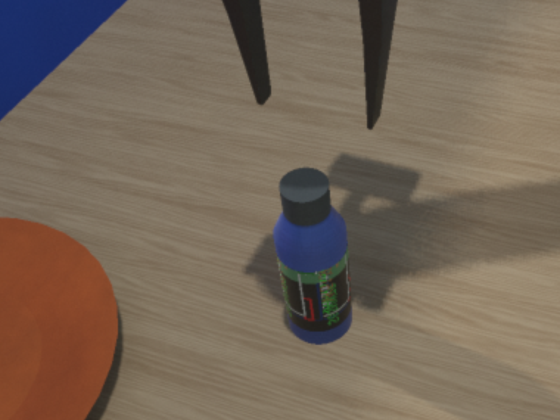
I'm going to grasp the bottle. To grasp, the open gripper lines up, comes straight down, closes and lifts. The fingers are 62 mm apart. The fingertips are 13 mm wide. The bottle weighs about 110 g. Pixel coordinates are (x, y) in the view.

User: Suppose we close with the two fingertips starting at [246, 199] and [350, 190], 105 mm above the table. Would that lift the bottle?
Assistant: No.
